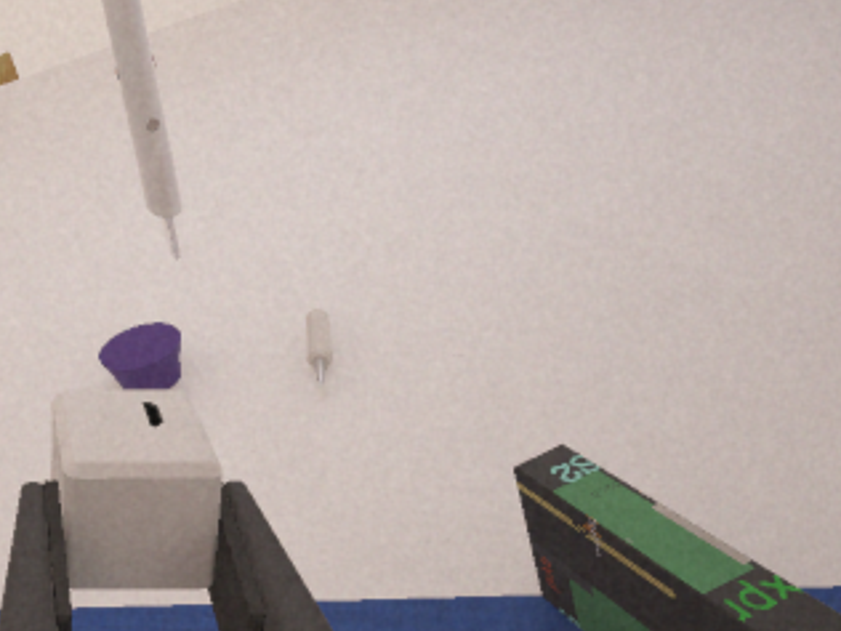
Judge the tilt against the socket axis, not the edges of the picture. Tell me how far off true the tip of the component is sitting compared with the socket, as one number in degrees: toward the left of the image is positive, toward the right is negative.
-14°
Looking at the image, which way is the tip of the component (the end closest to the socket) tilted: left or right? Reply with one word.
right
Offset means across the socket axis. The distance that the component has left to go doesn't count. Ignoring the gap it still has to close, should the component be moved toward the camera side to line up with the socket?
No
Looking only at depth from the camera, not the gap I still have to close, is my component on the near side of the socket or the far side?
It's on the near side.
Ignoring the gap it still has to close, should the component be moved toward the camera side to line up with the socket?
No
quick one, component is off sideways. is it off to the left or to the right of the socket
to the right
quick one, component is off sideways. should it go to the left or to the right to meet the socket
to the left
